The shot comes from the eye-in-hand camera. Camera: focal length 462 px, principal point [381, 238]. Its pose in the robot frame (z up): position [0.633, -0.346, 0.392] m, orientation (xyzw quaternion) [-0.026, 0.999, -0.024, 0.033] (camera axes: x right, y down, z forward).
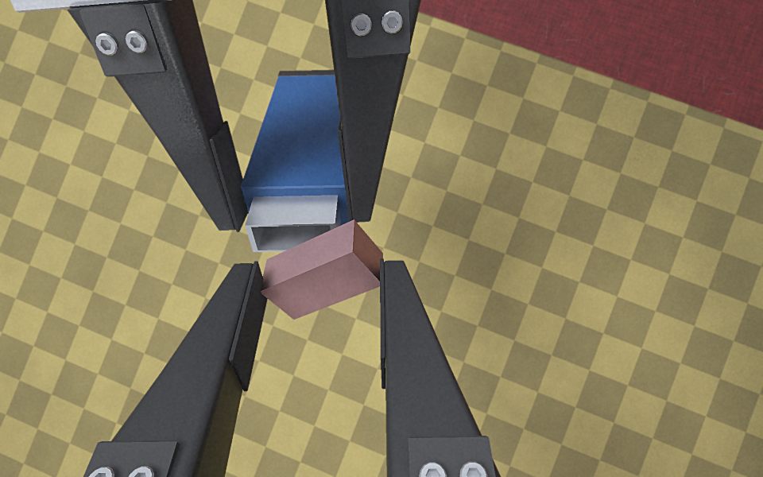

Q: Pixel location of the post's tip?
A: [292, 238]

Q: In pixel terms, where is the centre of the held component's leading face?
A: [324, 255]

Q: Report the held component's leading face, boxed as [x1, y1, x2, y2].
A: [266, 218, 382, 287]

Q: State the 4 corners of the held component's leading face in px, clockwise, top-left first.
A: [266, 258], [354, 218], [382, 252], [298, 287]

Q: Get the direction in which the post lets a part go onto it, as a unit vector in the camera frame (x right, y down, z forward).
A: [-0.01, -0.70, 0.72]

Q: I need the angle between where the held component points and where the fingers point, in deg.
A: 0°

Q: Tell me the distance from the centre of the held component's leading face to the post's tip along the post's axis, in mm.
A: 8.7 mm

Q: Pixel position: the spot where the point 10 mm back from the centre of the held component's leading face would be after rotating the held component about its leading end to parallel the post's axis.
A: [321, 278]

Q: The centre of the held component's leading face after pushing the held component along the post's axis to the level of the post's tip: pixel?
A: [326, 237]

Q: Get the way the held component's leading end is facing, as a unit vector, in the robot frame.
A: [0.09, -0.73, -0.68]

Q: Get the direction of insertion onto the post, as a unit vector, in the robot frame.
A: [0.09, -0.73, -0.68]

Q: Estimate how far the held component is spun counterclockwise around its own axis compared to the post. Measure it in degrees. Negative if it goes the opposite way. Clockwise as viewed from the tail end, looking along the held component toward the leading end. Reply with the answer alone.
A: 29

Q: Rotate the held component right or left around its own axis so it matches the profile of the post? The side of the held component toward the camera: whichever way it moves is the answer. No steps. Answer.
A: Right

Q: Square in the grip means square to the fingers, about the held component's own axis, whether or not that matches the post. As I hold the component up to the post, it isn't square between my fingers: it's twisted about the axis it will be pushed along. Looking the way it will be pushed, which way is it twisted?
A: Counterclockwise

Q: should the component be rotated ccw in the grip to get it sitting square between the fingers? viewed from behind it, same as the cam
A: no

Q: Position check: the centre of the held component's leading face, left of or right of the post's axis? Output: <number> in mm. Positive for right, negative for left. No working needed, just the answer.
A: 11.3

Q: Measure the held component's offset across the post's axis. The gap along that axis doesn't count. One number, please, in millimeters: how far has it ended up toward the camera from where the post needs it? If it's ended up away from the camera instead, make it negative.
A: +2.9 mm

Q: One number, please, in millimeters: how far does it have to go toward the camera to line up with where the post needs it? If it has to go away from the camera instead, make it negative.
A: -2.9 mm

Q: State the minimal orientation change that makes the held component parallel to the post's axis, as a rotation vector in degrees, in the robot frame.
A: [0, 0, 0]
